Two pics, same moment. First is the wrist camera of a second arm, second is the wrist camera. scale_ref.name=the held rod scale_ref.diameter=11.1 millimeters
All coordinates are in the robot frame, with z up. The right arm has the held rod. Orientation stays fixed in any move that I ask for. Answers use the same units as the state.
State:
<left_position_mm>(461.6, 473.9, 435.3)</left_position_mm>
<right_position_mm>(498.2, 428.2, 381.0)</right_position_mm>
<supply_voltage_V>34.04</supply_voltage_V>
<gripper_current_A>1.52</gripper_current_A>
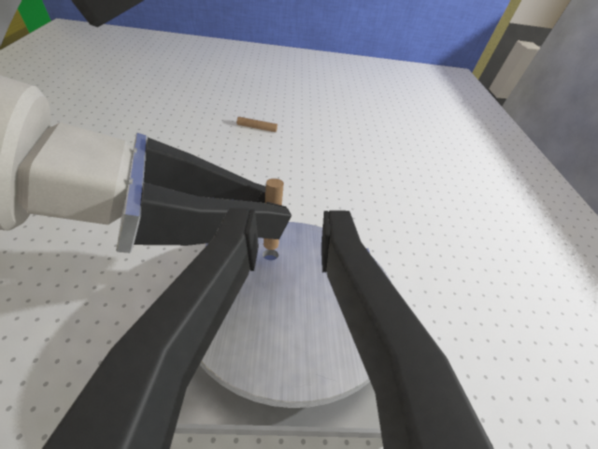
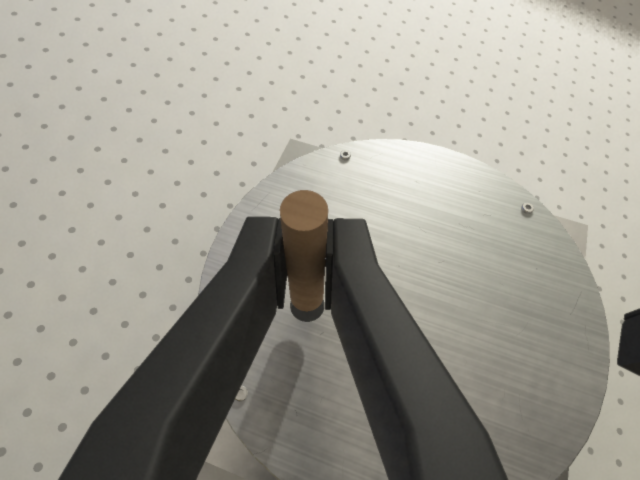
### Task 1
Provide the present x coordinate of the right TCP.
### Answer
498.2
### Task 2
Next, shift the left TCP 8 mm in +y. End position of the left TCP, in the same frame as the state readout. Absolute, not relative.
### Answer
(461.6, 481.9, 435.3)
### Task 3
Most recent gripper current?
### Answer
1.52 A
